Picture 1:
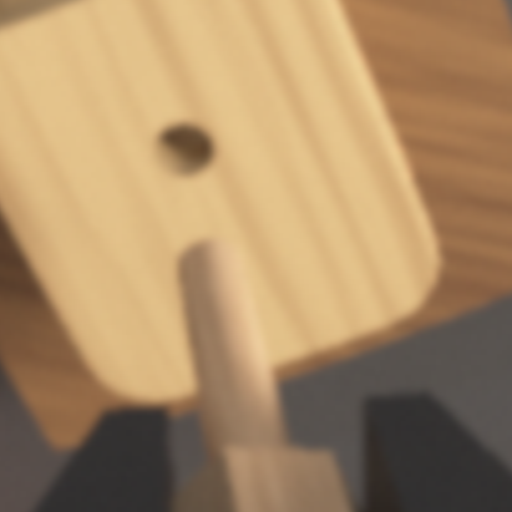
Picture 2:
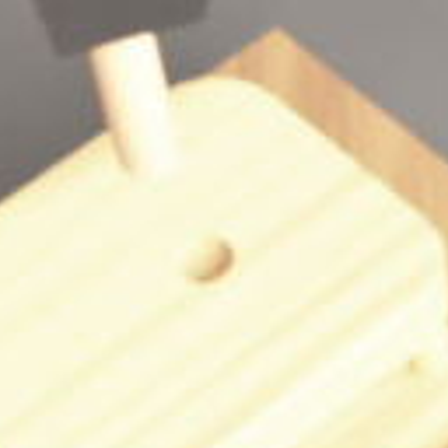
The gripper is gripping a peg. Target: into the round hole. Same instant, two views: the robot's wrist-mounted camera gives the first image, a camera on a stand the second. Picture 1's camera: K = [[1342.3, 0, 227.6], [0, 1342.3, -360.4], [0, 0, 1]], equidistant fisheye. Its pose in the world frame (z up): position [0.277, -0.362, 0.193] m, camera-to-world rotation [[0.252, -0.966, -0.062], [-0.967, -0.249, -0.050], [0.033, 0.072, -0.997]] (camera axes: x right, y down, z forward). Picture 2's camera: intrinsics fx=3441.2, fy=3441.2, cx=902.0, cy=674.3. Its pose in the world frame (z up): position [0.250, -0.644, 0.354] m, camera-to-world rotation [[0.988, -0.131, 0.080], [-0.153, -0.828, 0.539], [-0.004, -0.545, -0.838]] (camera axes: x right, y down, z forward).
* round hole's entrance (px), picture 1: (183, 150)
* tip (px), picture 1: (209, 266)
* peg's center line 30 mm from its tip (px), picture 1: (246, 440)
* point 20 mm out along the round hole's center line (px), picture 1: (184, 233)
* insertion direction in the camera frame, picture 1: [-0.03, -0.07, 1.00]
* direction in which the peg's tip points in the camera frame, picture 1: [-0.11, -0.07, 0.99]
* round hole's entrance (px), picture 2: (203, 258)
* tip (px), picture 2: (148, 154)
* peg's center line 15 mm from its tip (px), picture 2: (126, 66)
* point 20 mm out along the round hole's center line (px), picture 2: (172, 141)
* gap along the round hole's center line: 22 mm
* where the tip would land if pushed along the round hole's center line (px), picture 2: (184, 282)
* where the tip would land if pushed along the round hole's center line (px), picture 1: (205, 173)
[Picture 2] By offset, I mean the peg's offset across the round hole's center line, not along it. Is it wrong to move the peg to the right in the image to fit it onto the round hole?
No
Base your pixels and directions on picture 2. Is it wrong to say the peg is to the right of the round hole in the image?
Yes
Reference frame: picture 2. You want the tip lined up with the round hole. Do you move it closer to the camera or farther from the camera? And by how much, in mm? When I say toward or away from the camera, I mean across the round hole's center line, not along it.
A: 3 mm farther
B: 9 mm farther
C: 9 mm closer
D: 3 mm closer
A
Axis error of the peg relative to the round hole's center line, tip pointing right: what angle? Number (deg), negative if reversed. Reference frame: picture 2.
-0.8
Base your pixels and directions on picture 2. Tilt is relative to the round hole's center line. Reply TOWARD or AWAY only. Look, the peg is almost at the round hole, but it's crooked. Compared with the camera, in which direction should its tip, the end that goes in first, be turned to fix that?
TOWARD
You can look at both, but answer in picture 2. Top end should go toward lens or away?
away
